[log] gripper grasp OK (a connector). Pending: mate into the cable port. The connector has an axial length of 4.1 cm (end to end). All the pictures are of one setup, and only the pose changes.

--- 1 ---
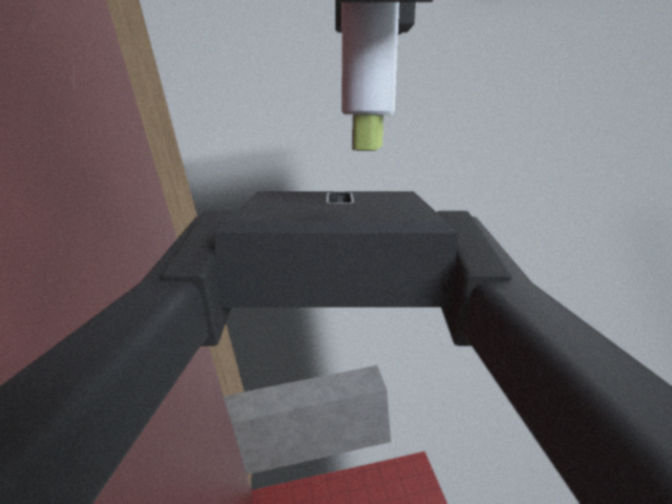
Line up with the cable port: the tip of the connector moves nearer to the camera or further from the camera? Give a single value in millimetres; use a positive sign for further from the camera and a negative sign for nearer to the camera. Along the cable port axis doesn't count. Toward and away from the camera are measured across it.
11.4
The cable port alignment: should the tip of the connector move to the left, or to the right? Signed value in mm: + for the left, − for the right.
5.9
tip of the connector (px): [368, 148]
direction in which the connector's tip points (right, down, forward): [0.00, 0.95, 0.30]

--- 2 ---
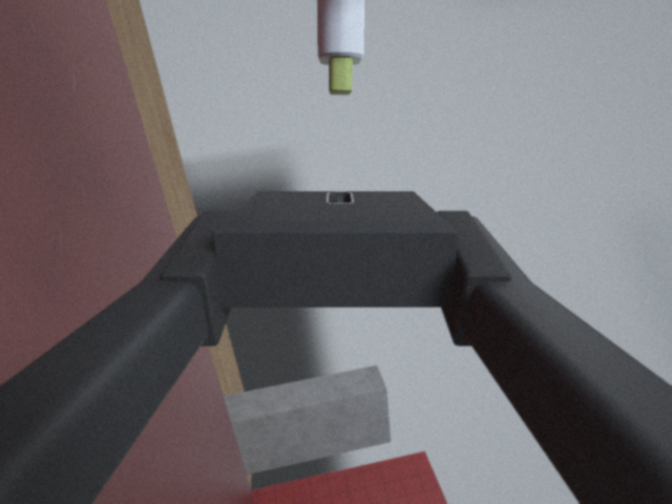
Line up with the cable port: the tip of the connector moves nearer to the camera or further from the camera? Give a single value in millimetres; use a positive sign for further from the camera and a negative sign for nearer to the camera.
0.0
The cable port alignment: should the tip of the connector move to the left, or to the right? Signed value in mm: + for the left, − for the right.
0.0
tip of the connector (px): [340, 93]
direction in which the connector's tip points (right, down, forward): [0.00, 0.95, 0.30]

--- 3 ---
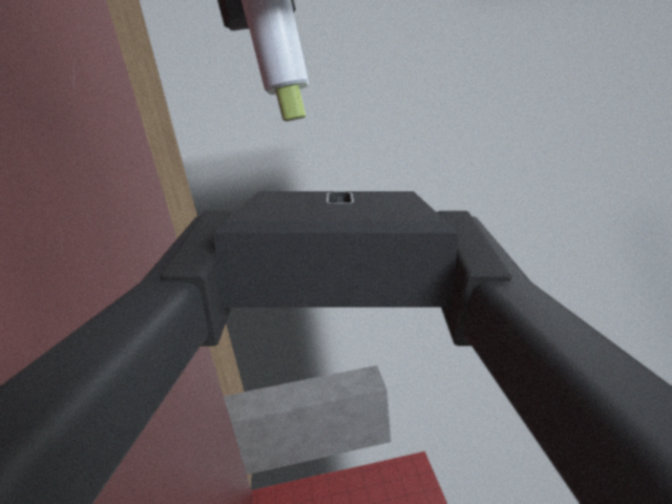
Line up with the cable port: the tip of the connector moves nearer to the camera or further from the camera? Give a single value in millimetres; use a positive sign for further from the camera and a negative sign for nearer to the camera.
-0.8
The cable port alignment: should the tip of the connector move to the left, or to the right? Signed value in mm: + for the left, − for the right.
-10.0
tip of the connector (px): [295, 119]
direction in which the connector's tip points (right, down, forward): [0.21, 0.93, 0.29]
